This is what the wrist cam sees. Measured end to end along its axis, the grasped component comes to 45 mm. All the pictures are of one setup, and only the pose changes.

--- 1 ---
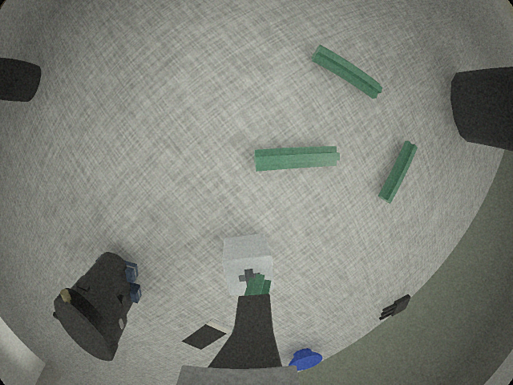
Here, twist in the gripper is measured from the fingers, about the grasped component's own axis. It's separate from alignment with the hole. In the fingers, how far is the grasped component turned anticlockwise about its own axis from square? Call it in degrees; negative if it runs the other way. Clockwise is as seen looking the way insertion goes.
-9

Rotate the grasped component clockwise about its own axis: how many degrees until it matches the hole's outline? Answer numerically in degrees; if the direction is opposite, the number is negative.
-7

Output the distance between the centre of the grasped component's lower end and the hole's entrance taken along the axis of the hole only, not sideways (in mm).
4.4 mm

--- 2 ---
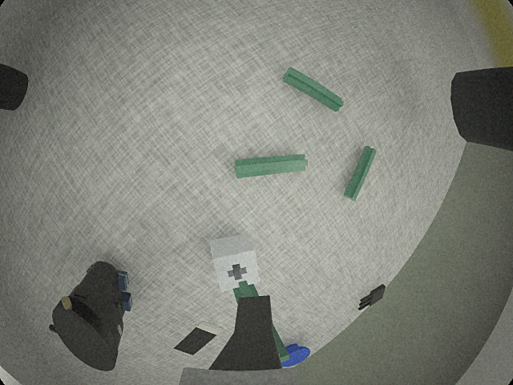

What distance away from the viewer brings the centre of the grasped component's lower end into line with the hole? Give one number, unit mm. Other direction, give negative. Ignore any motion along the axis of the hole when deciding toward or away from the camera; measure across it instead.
0.0

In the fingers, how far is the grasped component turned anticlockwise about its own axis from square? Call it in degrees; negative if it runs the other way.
0

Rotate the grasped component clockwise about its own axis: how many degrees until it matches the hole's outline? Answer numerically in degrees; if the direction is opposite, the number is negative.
0

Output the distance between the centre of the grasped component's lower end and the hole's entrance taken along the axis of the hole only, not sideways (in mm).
16.4 mm

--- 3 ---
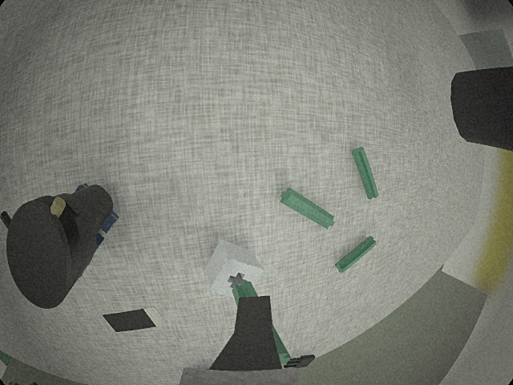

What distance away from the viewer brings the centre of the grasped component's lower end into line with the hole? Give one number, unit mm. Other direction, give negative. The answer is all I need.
4.0

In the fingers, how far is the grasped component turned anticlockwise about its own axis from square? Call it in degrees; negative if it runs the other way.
-31

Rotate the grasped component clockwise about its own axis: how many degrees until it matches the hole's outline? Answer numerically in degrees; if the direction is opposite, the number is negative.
5

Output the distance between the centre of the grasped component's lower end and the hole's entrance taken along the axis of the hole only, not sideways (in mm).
13.1 mm

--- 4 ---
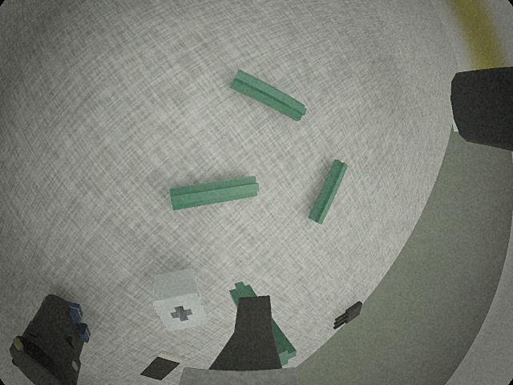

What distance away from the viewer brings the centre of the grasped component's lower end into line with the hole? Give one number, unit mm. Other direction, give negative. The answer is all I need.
8.7

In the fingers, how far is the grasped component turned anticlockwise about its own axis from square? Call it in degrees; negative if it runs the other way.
0

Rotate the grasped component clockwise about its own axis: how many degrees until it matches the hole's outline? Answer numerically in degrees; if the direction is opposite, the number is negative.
0

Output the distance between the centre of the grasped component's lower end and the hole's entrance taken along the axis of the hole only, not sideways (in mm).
2.9 mm

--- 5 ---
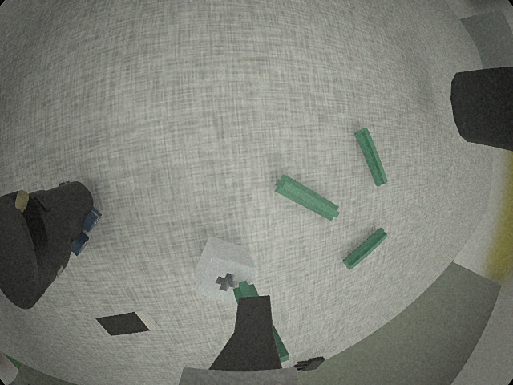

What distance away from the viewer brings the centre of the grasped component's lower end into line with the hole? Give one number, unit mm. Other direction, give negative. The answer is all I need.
-5.3

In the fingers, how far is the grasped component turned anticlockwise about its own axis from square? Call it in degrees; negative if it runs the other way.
0

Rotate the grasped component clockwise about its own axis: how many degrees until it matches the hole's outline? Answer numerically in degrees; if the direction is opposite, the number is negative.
33

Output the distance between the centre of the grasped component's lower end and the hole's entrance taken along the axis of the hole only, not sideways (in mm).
2.7 mm

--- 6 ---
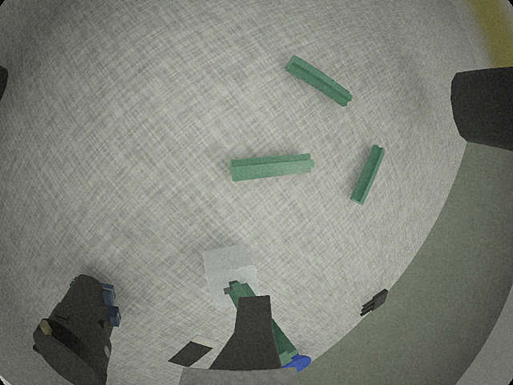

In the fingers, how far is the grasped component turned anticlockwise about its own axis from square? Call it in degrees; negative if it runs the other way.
14

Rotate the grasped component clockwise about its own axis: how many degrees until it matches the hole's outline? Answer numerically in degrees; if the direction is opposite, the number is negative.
14

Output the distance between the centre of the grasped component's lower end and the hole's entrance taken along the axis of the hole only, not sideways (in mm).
1.3 mm

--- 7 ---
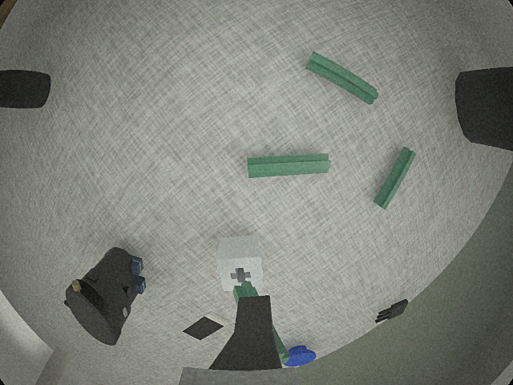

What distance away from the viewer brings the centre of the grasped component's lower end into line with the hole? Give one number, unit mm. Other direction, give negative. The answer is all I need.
1.3

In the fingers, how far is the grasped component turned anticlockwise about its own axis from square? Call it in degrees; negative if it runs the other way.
-23

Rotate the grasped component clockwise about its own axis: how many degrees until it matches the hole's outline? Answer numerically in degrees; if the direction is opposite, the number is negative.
-23

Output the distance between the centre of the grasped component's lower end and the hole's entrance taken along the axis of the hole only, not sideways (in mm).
12.5 mm

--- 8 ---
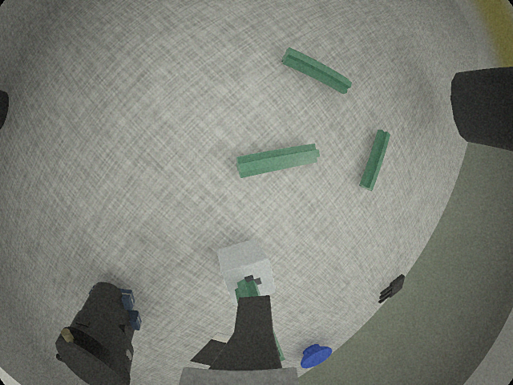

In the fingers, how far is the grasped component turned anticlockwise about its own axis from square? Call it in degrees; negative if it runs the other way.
22

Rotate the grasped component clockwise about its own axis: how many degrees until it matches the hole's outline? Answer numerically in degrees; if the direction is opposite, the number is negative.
16

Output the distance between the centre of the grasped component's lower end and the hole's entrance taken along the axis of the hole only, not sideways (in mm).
1.4 mm
